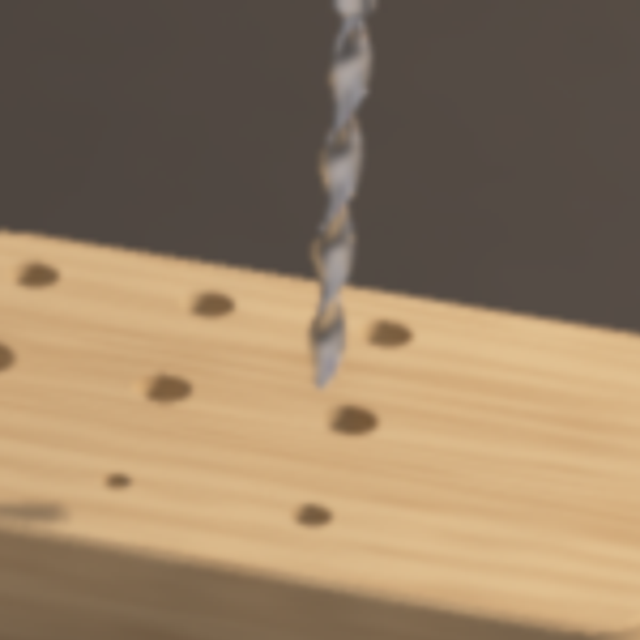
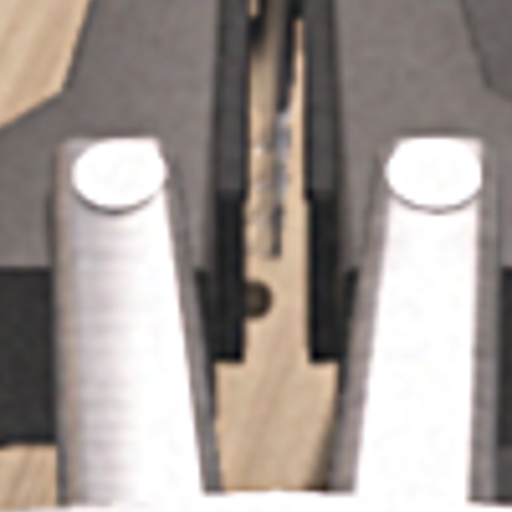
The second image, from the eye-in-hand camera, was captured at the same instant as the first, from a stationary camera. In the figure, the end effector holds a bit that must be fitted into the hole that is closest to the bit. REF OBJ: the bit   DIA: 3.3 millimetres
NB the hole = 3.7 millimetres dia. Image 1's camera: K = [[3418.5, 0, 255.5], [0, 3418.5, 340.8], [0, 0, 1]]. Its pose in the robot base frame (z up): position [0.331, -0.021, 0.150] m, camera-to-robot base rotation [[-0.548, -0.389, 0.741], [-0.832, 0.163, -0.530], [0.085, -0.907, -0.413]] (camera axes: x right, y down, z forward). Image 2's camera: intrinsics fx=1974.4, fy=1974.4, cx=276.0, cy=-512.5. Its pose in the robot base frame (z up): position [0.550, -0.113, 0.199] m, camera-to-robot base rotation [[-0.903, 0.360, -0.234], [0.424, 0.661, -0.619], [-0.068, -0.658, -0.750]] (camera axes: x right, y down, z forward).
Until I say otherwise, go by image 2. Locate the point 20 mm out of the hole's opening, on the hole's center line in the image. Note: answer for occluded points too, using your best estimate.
(250, 221)

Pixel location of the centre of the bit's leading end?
(263, 250)

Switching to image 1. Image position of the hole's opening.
(310, 515)

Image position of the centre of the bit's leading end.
(322, 380)

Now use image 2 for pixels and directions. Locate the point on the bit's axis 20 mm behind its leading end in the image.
(268, 164)

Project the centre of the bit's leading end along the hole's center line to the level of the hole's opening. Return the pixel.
(264, 303)

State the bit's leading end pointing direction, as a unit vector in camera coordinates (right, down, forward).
[-0.02, 0.63, 0.77]

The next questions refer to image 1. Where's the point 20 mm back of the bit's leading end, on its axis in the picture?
(340, 163)

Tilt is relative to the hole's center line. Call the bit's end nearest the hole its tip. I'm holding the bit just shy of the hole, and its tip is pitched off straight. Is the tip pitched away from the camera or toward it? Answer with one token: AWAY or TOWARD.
AWAY

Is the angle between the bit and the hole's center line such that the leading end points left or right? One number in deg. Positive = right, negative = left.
0

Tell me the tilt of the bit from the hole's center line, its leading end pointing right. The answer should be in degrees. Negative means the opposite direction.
0

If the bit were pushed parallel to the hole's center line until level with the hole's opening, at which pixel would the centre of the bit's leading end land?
(309, 521)

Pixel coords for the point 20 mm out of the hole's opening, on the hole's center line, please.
(330, 306)

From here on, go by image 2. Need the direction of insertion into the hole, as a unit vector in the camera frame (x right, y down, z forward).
[0.00, 0.64, 0.77]

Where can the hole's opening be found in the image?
(253, 299)

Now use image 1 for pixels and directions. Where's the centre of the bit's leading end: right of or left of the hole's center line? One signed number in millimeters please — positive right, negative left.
-0.1

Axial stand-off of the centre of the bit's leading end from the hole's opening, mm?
13.7 mm
